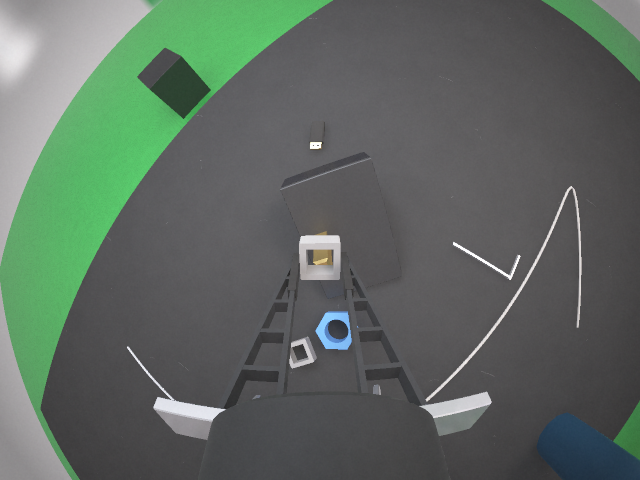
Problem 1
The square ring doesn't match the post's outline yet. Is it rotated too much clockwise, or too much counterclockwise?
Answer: It's rotated too much clockwise.
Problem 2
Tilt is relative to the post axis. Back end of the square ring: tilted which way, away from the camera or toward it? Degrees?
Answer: Toward the camera, 5°
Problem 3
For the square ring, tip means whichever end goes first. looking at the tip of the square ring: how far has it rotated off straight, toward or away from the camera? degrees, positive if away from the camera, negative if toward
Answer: +5°
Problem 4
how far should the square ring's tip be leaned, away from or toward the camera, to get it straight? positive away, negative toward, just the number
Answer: -5°
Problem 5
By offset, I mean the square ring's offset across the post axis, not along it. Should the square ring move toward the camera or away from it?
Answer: away
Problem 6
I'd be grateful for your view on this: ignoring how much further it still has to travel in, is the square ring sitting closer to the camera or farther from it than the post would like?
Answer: closer
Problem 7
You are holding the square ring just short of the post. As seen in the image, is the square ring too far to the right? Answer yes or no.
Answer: No
